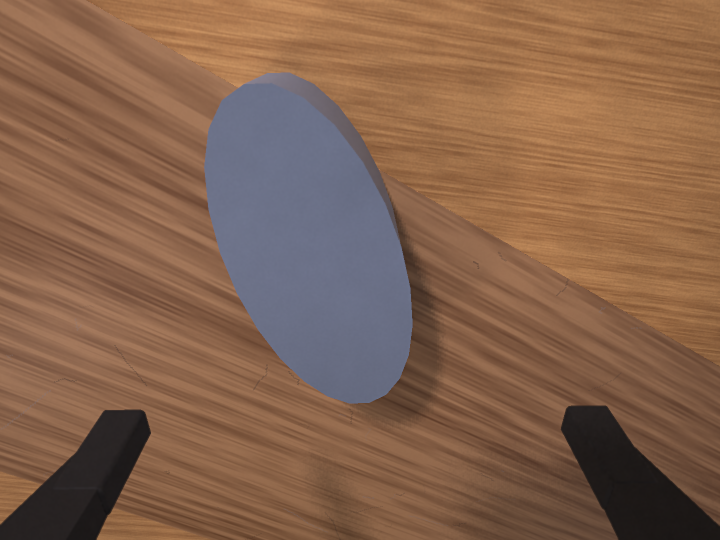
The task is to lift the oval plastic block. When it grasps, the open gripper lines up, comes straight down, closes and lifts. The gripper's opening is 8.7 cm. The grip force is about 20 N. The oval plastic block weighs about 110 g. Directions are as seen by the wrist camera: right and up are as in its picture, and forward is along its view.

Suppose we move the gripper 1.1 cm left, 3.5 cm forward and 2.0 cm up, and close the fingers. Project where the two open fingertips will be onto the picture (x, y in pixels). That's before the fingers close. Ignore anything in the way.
[167, 311] and [472, 308]

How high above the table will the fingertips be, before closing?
3.6 cm

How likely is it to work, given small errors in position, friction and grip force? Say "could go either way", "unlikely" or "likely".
unlikely
